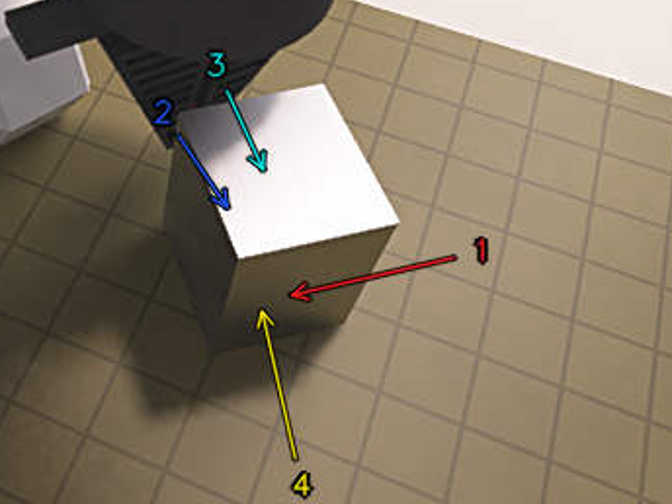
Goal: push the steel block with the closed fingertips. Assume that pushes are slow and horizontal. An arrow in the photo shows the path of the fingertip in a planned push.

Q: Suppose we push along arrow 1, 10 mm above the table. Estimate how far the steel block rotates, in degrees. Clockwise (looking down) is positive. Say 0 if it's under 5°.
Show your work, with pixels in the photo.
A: The push goes from (454, 257) to (292, 295).
In the photo, it goes mostly left.
The center of mass is at (265, 223). Projected to the push's height, it's at (254, 257).
The push's line passes below the center of mass.
Pushing left, below the center of mass, turns it clockwise.
Answer: 51
